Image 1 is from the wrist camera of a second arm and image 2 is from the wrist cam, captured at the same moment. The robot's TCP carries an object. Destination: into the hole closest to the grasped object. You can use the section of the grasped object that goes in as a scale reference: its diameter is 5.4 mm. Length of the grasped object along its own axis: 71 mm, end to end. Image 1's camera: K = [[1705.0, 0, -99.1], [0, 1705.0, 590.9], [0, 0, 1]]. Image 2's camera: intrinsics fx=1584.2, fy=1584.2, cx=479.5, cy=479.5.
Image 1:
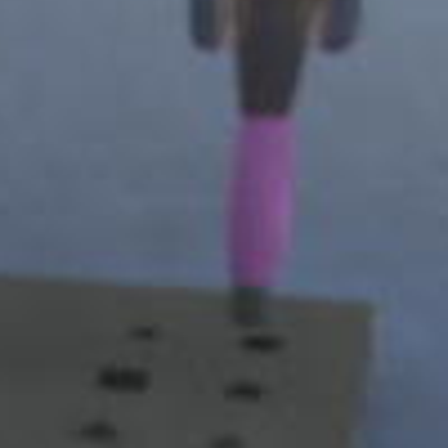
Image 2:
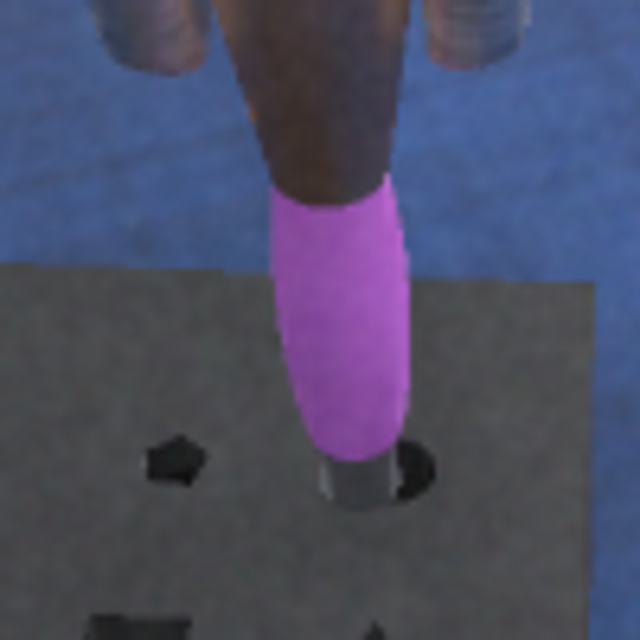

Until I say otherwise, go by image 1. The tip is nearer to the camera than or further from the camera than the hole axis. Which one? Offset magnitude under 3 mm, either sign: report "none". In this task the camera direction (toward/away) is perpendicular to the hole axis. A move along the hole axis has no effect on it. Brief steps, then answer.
Image 1: tip at [247, 322], hole at [260, 343]
Image 2: tip at [361, 484], hole at [393, 470]
Let g be the gap along the axis, d the offset away from image 1's camera, and s the offset to the right in image 1
s ≈ -2.0 mm
In image 1 it looks 2.8 mm out along the axis: 0.93 g + 0.36 d = 2.8
In image 2 it looks -0.8 mm out along the axis: 0.62 g + 0.78 d - 0.05 s = -0.8
Solving: g = 5.0 mm, d = -5.1 mm
So: nearer

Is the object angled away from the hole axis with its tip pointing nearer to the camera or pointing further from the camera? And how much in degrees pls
nearer, 1 degree
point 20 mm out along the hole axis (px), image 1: [272, 205]
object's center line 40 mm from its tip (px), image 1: [272, 21]
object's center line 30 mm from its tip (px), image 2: [327, 147]
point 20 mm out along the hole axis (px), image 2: [378, 280]
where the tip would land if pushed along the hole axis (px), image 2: [365, 527]
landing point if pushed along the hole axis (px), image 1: [244, 356]

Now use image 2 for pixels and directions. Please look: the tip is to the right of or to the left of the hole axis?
left
